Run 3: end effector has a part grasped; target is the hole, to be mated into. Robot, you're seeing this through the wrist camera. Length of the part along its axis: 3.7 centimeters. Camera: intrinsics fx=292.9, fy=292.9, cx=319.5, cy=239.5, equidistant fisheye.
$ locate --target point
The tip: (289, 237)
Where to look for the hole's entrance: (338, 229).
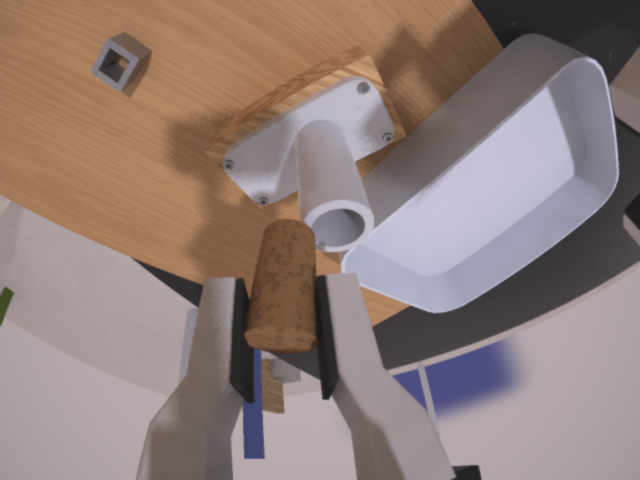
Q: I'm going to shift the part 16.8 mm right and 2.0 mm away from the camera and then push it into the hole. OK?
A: Not yet. Tilt the part's back end 6 degrees right, pivoting on its tip. Then make that move, and guide it straight in.
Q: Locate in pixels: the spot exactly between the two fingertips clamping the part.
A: (282, 298)
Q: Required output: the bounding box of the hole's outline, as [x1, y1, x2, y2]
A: [310, 208, 365, 247]
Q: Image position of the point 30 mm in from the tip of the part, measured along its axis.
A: (282, 319)
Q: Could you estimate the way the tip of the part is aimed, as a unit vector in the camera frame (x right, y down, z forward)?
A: [0.00, -0.75, 0.66]
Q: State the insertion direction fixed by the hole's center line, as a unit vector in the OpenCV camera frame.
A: [-0.10, -0.74, 0.66]
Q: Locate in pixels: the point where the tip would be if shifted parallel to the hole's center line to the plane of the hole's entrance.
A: (288, 230)
